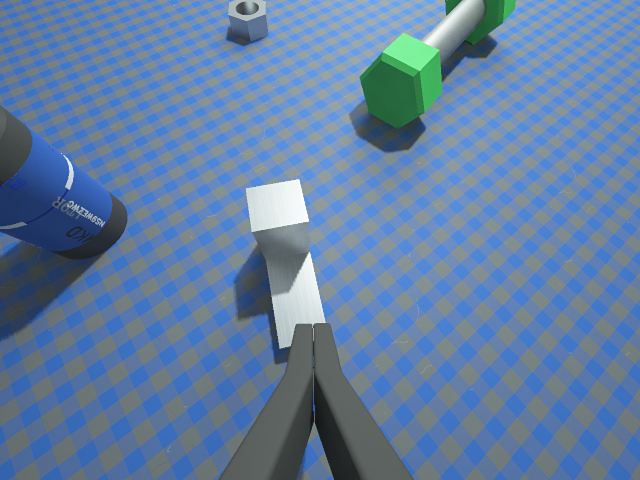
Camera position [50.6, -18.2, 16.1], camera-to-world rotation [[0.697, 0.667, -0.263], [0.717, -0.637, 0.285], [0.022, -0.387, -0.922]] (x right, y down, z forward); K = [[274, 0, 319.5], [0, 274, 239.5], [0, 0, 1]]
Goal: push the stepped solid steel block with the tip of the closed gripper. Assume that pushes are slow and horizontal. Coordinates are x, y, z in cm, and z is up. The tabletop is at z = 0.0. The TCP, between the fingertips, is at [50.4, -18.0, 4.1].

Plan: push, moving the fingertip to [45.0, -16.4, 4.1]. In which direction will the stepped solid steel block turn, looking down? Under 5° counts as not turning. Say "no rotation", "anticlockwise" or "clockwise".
clockwise

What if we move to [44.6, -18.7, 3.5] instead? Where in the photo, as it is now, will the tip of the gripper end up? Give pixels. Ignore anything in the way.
[218, 265]
